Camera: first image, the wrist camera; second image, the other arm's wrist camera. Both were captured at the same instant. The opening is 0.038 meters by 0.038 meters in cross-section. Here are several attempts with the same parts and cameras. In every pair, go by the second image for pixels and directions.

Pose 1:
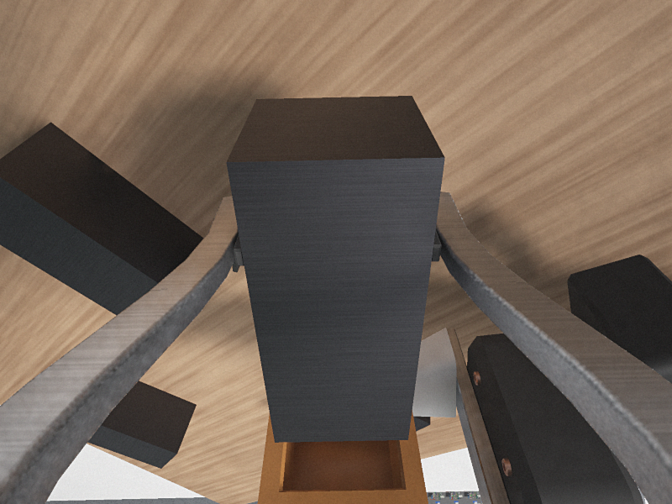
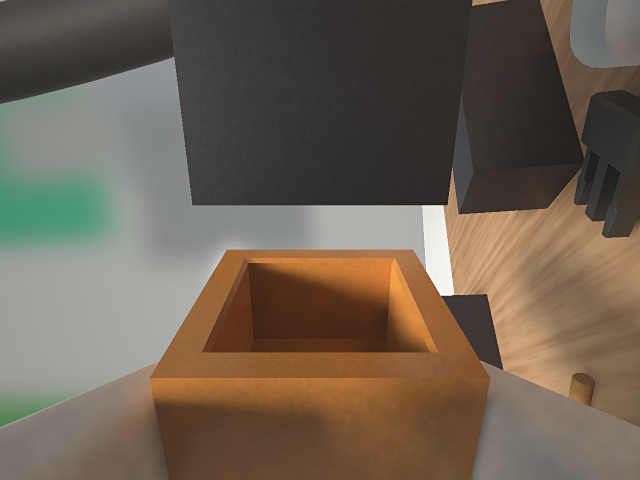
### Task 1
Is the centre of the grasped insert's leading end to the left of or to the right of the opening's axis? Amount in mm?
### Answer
0 mm
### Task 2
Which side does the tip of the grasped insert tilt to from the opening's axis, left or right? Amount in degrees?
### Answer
0°
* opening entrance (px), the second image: [320, 294]
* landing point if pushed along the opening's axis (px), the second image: [320, 294]

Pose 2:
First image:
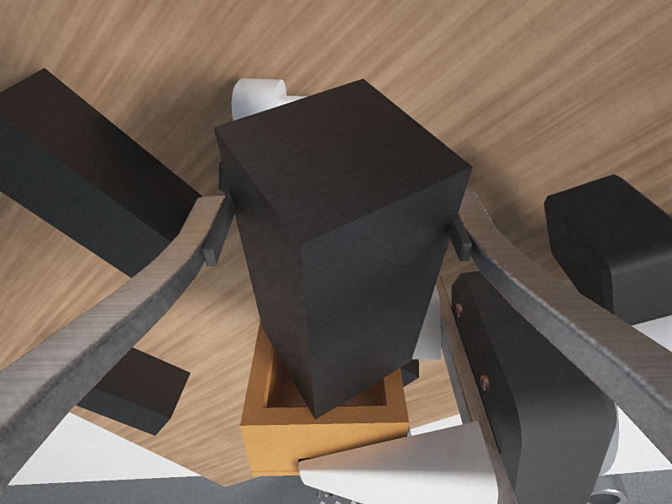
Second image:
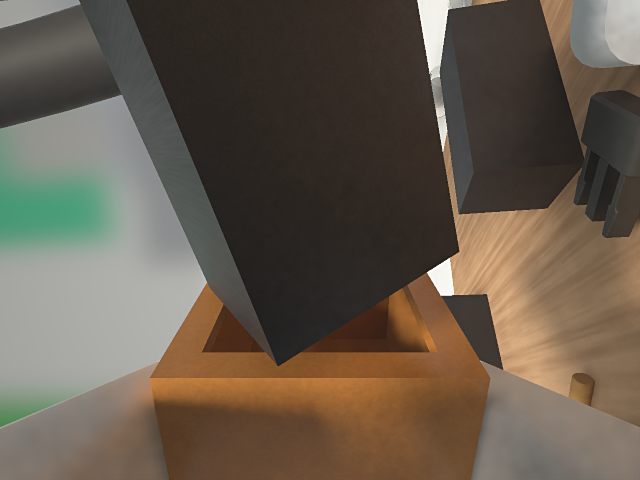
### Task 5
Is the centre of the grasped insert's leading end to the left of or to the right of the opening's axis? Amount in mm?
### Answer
0 mm
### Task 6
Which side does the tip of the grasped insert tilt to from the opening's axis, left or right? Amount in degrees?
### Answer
16° right
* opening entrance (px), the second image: [320, 294]
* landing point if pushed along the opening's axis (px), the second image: [320, 303]

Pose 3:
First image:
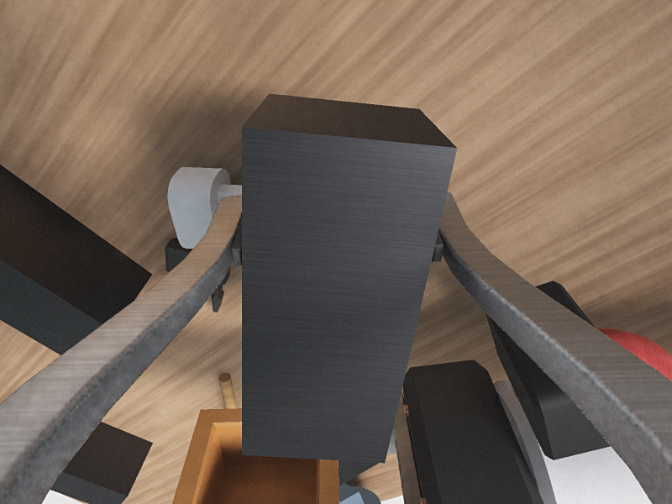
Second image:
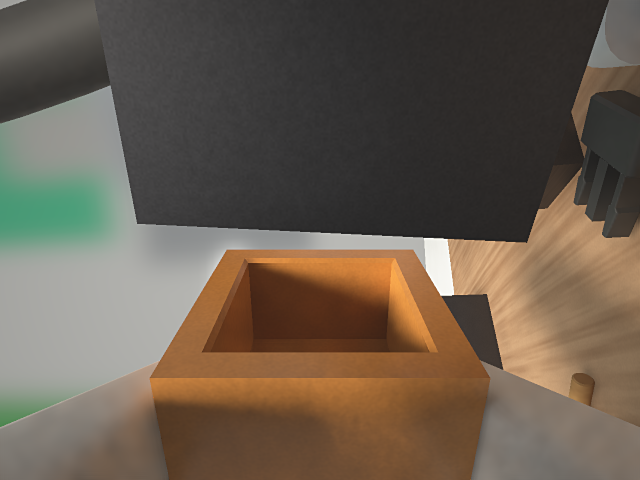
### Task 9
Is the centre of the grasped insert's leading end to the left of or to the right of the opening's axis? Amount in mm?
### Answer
2 mm right
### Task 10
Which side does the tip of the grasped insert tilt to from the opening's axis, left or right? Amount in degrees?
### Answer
3° left
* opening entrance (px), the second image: [320, 294]
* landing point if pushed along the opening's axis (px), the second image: [329, 353]

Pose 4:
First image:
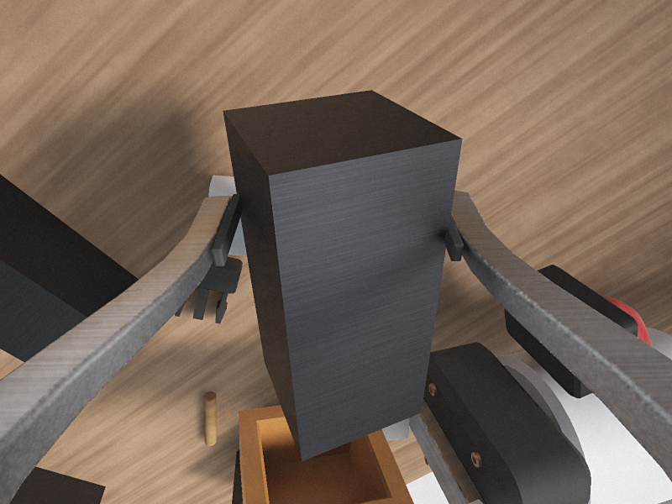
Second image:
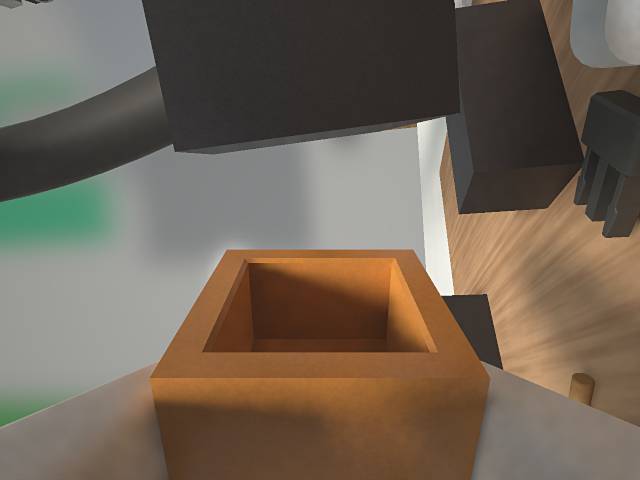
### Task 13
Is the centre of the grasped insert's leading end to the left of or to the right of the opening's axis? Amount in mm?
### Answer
2 mm left
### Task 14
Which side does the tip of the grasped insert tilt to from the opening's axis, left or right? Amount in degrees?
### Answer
8° right
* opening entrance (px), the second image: [320, 294]
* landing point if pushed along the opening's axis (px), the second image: [309, 303]

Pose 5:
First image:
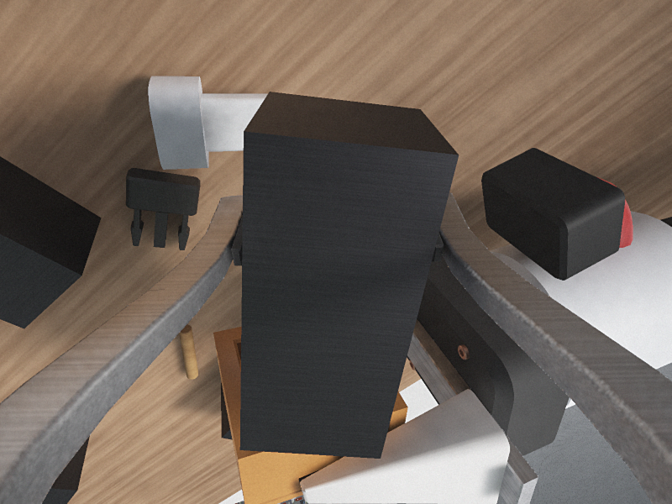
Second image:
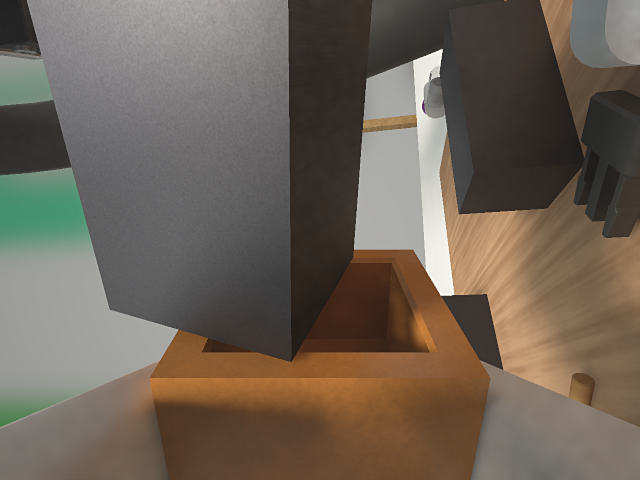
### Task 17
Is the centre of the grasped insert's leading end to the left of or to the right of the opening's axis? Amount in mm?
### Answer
16 mm left
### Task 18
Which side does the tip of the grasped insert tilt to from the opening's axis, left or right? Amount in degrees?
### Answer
1° left
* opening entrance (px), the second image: [320, 294]
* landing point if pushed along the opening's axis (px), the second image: [247, 291]
